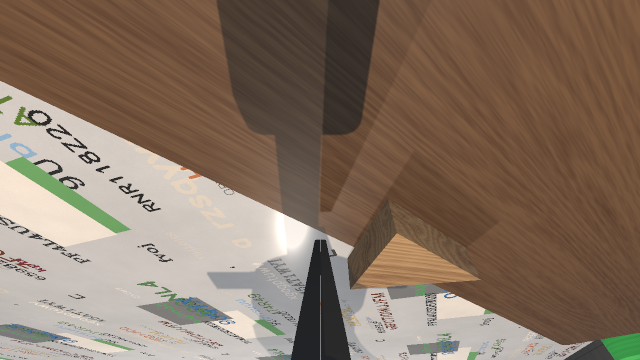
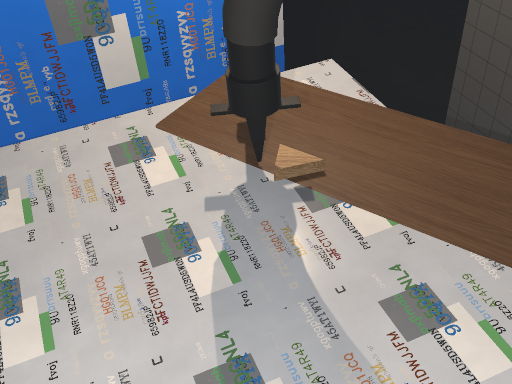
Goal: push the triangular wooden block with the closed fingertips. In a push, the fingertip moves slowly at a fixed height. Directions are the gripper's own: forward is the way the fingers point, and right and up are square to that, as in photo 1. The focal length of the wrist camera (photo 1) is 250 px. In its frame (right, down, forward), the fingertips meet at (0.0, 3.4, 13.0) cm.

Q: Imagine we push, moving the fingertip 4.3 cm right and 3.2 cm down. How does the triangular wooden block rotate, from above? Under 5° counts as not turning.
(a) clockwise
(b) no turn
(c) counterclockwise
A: c

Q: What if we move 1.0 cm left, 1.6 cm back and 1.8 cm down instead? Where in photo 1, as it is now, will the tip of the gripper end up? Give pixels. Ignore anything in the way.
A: (301, 289)

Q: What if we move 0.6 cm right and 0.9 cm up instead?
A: (332, 234)

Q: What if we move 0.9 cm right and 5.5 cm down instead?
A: (334, 288)
